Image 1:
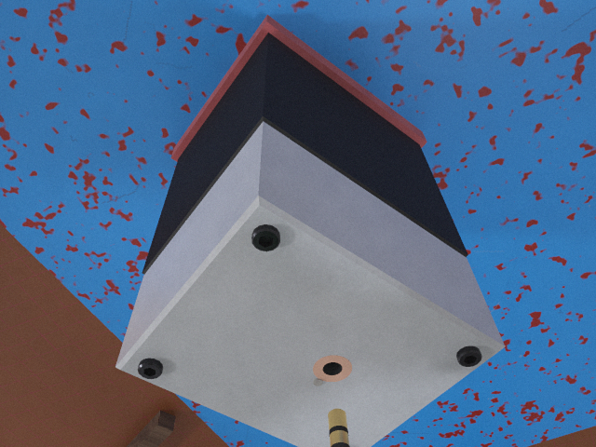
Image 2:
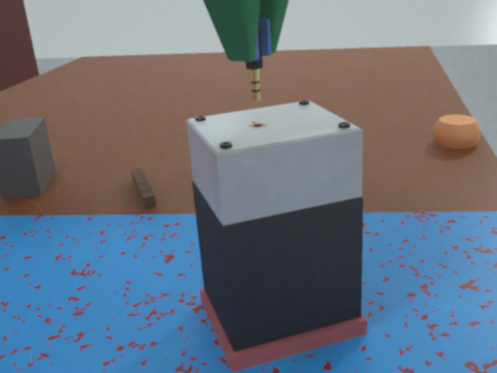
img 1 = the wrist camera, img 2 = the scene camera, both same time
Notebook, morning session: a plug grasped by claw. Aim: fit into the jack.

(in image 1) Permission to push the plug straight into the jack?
Yes. It's lined up and straight, so push it straight in.
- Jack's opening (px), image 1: (332, 368)
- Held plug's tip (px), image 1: (336, 412)
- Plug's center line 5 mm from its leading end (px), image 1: (338, 435)
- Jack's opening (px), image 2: (257, 125)
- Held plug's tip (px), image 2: (256, 100)
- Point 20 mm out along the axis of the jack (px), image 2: (255, 79)
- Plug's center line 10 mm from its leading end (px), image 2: (255, 77)
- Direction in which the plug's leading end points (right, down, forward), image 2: [0.06, 0.92, 0.39]
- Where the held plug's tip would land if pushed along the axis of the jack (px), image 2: (257, 125)
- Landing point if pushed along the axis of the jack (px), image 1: (332, 368)
